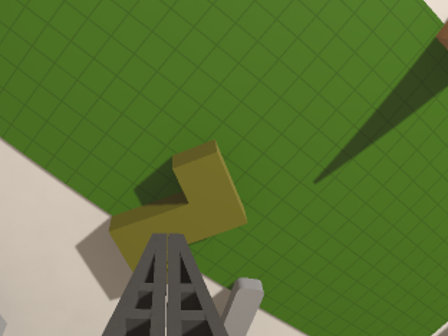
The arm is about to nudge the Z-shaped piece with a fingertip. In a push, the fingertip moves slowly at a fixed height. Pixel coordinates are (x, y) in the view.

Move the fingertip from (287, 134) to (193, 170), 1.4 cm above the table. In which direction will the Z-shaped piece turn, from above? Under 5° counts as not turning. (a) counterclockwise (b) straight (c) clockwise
a
